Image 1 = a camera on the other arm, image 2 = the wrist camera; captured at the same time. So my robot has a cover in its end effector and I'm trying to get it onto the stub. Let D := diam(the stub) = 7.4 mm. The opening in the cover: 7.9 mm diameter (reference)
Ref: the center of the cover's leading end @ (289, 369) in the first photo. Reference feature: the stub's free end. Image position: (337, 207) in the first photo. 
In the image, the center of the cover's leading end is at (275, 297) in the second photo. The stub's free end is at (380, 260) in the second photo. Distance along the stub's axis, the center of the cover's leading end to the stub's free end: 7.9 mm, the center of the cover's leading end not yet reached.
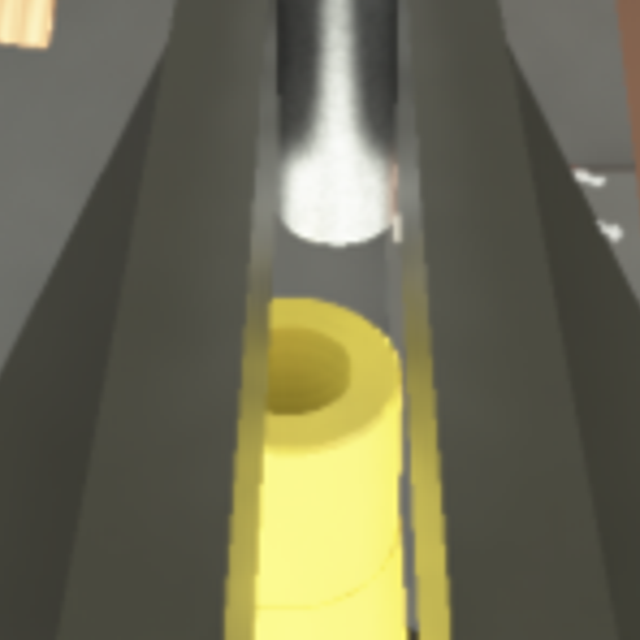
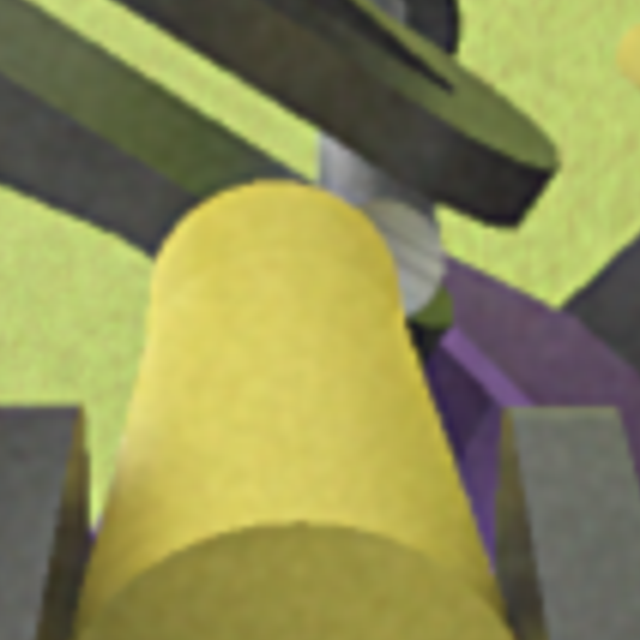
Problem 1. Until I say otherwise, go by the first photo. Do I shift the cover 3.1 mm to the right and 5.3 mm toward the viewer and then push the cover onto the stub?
Not yet. That move goes the wrong way. Swing the cover's rear end 2° toward the viewer, pivoting on its leading end. Move the cover 3.1 mm to the right and 5.3 mm away from the viewer. Then guide it straight on.

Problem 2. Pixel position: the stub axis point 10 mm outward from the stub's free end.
(338, 343)

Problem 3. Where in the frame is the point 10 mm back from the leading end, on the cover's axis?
(287, 499)

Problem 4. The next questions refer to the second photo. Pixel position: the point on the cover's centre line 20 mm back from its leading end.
(281, 438)

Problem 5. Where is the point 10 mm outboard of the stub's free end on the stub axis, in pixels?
(385, 315)

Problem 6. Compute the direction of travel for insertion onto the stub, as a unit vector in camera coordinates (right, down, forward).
[-0.03, -0.20, 0.98]

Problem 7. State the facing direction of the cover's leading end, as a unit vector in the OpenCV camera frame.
[-0.05, -0.23, 0.97]

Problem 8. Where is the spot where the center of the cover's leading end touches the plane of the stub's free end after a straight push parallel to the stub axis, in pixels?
(276, 255)

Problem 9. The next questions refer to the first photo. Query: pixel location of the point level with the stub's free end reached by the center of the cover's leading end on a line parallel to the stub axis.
(287, 259)

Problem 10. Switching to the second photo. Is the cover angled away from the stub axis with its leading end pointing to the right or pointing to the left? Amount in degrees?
Left, 1°
